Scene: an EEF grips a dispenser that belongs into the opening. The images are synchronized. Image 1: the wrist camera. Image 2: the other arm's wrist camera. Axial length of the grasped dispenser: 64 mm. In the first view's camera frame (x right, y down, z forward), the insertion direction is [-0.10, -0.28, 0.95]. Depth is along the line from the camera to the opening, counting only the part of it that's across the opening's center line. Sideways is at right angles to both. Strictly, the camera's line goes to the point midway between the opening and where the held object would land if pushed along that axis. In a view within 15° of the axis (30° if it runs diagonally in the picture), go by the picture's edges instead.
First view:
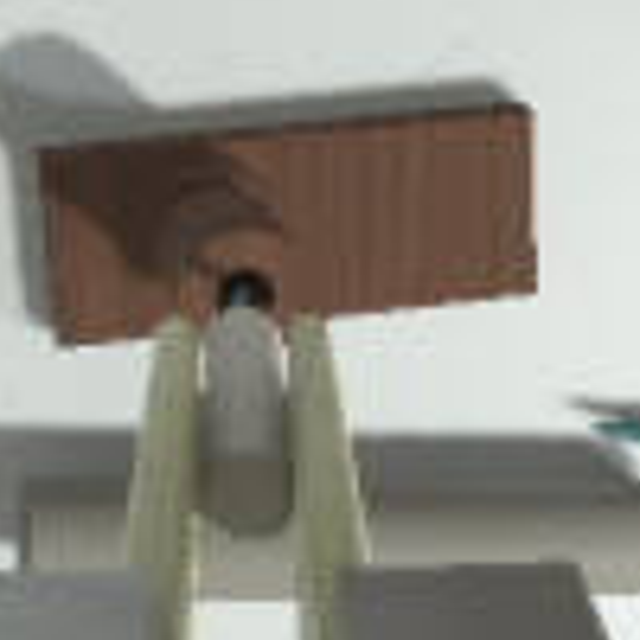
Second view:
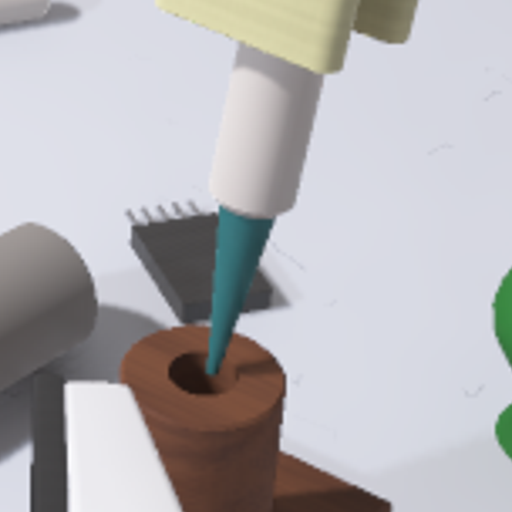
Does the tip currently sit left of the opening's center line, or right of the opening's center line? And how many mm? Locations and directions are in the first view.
0.1 mm left

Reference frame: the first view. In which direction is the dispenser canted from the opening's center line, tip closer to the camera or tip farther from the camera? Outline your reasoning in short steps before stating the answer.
Tip at (241, 291)
50 mm back along its center line: (244, 442)
If it were straight, that would be at (327, 450)
The difference has a component of 43.9 px closer to the camera
At about 9.45 px/mm, that's 43.9 / 9.45 = 4.6 mm
Its tail end leans asin(4.6 / 50) = 5° that way, so its tip points farther from the camera
Answer: farther

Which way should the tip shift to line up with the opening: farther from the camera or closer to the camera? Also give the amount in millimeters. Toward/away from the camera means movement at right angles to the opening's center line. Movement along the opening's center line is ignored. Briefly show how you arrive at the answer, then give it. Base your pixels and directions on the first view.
The first view: tip at (241, 291), opening at (245, 296)
The second view: tip at (212, 372), opening at (203, 373)
Let g be the gap along the axis, d the offset away from the first view's camera, and s the offset to the right in the first view
s ≈ -0.1 mm
In the first view it looks -0.8 mm out along the axis: 0.35 g + 0.94 d = -0.8
In the second view it looks 0.2 mm out along the axis: 0.79 g + 0.06 d - 0.61 s = 0.2
Solving: g = 0.2 mm, d = -0.9 mm
Answer: 0.9 mm farther

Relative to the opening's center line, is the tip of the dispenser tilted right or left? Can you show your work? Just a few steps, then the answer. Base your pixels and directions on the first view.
Tip at (241, 291)
50 mm back along its center line: (244, 442)
If it were straight, that would be at (327, 450)
The difference has a component of 69.3 px left
At about 10.54 px/mm, that's 69.3 / 10.54 = 6.6 mm
Its tail end leans asin(6.6 / 50) = 8° that way, so its tip points right
Answer: right
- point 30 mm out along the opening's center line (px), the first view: (291, 382)
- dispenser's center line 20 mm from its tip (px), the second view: (249, 204)
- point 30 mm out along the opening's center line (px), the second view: (226, 128)
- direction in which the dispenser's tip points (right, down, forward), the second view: [-0.15, 0.90, 0.40]
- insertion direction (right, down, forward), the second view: [-0.03, 0.86, 0.50]
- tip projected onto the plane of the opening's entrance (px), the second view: (212, 374)
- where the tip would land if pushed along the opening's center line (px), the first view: (241, 290)
